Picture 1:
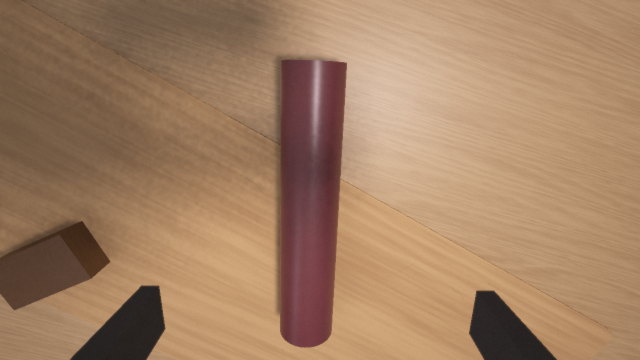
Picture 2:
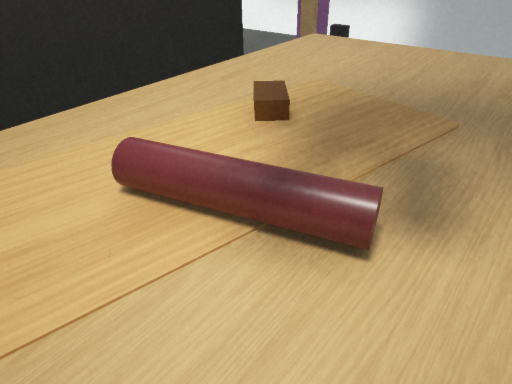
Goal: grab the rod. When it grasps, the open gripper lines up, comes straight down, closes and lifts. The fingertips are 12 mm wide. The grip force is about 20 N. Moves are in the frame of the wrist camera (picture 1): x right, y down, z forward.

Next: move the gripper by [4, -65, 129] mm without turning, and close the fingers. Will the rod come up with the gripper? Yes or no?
Yes

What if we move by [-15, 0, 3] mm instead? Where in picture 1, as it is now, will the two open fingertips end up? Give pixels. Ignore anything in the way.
[108, 303] and [408, 308]

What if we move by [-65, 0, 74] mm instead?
[95, 246] and [258, 249]

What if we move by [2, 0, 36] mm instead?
[217, 268] and [431, 271]

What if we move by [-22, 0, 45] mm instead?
[159, 262] and [358, 265]

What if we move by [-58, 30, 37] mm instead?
[43, 355] and [257, 358]

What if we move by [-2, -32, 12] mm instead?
[175, 175] and [446, 179]

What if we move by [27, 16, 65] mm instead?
[295, 287] and [466, 290]

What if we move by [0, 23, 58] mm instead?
[227, 312] and [409, 314]
